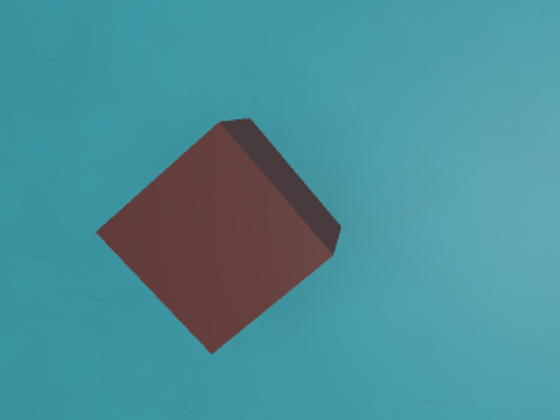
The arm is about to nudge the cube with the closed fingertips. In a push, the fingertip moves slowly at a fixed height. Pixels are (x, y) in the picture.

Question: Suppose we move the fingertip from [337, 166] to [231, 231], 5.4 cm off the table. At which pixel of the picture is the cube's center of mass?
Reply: [232, 229]

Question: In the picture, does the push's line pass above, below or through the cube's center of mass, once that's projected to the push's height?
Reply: Through it

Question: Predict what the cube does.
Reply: It slides along with almost no turn.
